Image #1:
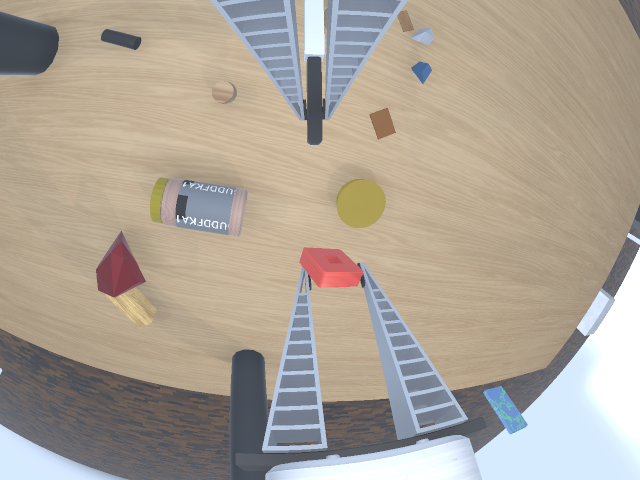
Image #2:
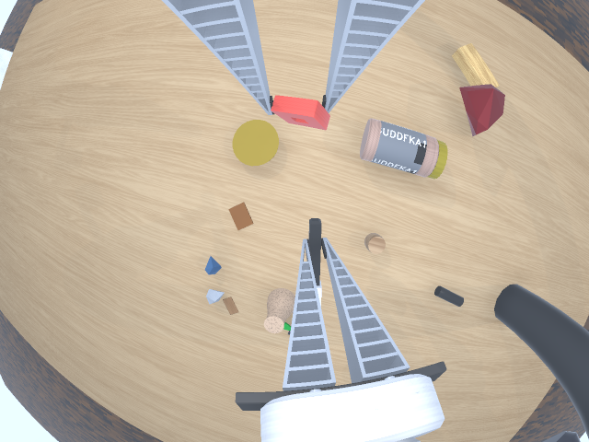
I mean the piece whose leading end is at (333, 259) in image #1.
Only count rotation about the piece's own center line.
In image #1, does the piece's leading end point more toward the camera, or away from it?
toward

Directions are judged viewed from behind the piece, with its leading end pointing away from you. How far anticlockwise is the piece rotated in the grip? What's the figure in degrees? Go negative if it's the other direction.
-22

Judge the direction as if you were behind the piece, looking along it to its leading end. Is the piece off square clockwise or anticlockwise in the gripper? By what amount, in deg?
clockwise, 22 degrees

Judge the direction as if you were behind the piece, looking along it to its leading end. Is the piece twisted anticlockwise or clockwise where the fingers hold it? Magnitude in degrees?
clockwise, 22 degrees
